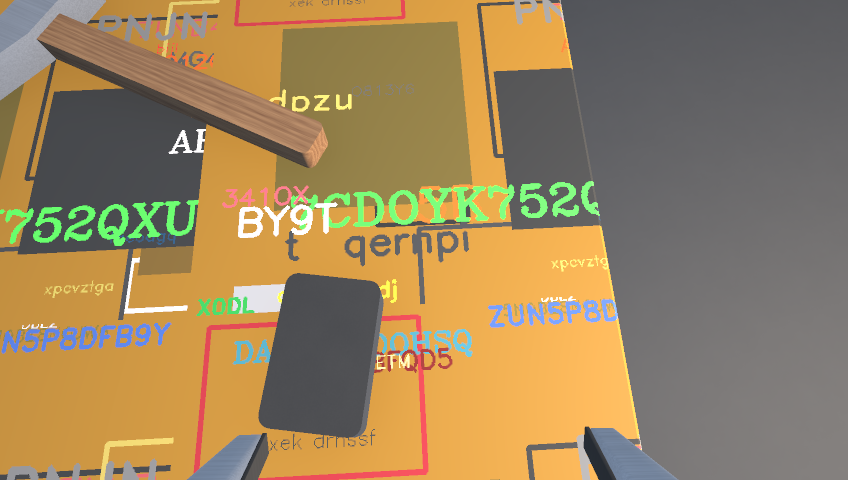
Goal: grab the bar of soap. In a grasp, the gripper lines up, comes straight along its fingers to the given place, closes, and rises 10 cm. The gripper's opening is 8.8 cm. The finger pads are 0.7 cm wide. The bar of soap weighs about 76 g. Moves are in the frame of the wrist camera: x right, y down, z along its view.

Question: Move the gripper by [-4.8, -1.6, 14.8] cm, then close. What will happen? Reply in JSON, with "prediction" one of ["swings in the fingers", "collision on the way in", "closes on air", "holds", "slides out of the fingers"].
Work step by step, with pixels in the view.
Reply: Open fingertips: [261, 312] and [417, 309]
Their height above the table: 0.5 cm
Way in: clear.
The fingers overlap it by 2.4 cm from their tips.
Width at the pads: 5.4 cm
Once gripped, the pads press on it about 10° from head-on.
Weight: about 76 g
Center of mass: [325, 354]
The pads can hold that.
Answer: {"prediction": "holds"}

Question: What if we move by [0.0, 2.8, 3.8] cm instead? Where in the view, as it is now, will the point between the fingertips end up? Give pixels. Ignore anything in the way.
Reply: [425, 477]

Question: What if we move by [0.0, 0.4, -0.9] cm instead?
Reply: [426, 466]

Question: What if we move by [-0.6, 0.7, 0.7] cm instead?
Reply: [405, 454]

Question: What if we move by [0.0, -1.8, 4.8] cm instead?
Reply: [425, 342]

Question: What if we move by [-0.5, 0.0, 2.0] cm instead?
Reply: [409, 415]

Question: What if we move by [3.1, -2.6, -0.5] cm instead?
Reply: [542, 349]
